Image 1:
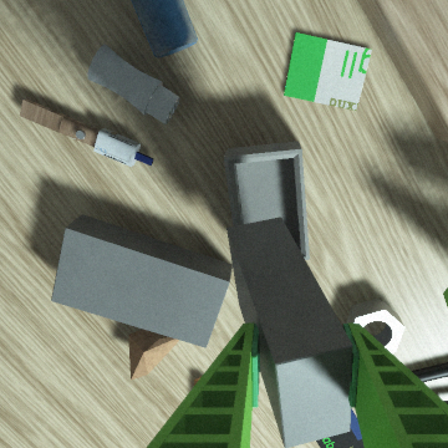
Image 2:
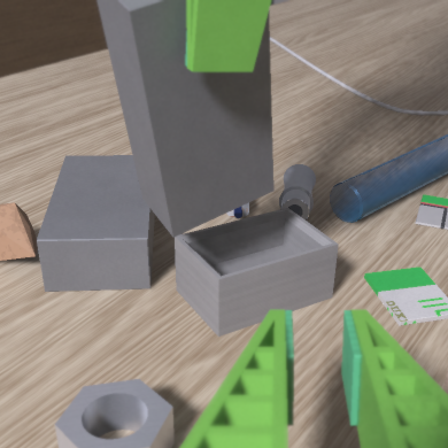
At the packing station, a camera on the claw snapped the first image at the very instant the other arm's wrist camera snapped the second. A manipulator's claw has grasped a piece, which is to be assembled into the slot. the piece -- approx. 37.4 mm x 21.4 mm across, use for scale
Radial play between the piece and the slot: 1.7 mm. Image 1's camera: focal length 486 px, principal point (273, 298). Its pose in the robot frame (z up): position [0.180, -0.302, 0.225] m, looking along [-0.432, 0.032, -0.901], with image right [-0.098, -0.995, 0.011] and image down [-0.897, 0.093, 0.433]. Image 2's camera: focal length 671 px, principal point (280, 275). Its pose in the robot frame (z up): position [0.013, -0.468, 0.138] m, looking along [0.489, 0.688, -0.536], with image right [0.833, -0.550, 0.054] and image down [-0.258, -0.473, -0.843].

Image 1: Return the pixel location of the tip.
(258, 262)
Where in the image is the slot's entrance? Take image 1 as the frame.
(268, 210)
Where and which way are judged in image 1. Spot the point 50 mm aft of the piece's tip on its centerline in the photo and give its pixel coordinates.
(292, 343)
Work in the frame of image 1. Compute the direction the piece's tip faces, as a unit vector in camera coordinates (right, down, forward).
[-0.24, -0.59, 0.77]
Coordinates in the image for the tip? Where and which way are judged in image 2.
(208, 195)
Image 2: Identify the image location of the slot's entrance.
(256, 240)
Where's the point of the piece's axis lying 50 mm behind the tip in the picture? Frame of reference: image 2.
(191, 60)
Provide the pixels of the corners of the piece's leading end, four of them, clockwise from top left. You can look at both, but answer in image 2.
(142, 199), (239, 157), (273, 191), (173, 238)
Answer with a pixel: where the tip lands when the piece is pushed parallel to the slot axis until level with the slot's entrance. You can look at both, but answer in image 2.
(208, 243)
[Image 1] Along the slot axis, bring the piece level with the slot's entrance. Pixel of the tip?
(259, 247)
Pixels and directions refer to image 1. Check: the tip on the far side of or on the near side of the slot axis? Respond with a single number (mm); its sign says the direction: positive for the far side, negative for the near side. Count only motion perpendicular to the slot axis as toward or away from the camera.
16.4
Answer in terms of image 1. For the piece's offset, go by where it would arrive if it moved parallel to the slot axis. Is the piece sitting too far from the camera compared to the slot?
Yes
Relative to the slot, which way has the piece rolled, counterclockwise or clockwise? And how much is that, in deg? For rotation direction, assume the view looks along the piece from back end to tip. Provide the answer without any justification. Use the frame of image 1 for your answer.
Counterclockwise, 1°
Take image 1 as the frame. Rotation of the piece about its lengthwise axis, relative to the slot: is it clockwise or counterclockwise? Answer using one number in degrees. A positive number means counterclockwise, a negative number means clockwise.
1
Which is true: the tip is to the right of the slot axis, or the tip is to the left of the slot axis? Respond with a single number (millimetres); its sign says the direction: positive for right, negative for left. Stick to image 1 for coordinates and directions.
-3.7
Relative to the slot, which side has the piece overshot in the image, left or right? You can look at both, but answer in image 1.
Left
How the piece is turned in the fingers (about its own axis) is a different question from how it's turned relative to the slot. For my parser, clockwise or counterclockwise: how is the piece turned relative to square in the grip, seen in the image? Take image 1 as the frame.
counterclockwise
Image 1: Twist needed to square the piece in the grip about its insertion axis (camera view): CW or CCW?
CW
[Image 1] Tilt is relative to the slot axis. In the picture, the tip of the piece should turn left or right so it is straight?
right
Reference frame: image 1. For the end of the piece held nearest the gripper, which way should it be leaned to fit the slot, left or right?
left
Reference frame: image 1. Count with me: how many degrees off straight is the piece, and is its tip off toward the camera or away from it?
11 degrees, toward the camera.
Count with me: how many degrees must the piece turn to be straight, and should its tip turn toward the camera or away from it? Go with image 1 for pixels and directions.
11 degrees, away from the camera.
